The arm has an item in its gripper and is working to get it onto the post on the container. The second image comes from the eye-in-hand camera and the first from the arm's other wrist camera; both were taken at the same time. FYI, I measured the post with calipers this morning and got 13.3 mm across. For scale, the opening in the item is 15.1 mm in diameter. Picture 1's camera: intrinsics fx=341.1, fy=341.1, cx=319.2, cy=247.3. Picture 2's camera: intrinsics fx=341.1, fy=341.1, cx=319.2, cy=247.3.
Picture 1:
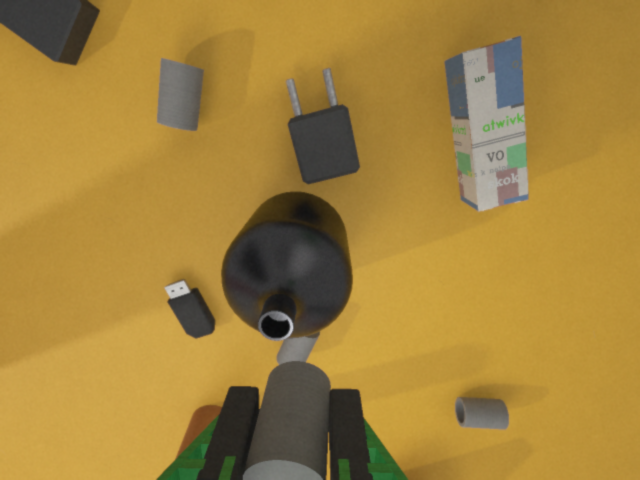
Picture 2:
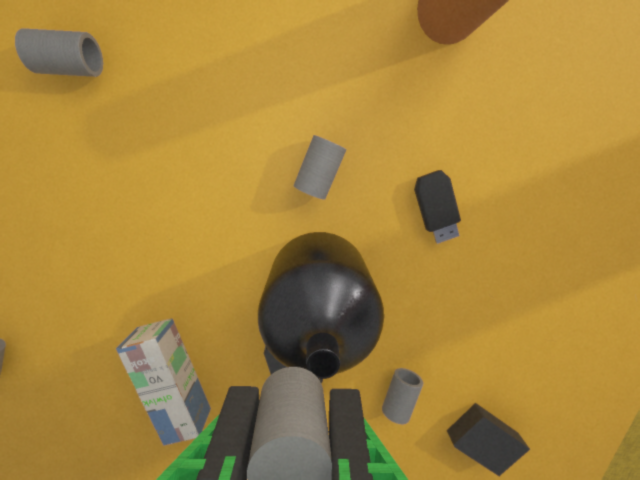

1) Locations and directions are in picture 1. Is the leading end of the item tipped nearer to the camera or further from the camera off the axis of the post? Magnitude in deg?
Nearer, 6°
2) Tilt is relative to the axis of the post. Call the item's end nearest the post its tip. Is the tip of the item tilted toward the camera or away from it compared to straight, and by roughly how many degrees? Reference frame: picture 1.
Toward the camera, 6°
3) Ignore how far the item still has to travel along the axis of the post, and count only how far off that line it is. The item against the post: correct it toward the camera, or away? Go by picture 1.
toward the camera
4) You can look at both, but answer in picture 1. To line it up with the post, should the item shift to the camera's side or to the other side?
the camera's side
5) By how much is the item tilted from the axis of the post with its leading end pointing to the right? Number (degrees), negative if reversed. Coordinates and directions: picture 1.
1
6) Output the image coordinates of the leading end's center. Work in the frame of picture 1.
(299, 383)
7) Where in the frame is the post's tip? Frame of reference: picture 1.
(275, 326)
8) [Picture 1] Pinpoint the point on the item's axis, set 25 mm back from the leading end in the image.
(286, 465)
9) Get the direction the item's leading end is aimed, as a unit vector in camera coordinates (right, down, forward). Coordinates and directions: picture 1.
[0.07, -0.45, 0.89]
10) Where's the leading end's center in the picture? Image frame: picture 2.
(292, 395)
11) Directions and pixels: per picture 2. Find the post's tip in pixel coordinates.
(323, 364)
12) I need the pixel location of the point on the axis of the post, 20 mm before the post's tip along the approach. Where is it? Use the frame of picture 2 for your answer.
(325, 401)
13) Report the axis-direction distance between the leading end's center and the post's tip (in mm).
23.1 mm
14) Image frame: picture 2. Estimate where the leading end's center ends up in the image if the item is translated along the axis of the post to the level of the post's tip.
(295, 353)
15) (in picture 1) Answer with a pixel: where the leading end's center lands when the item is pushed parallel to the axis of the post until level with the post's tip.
(304, 338)
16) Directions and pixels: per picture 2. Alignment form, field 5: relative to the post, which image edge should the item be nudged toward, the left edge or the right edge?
Right edge
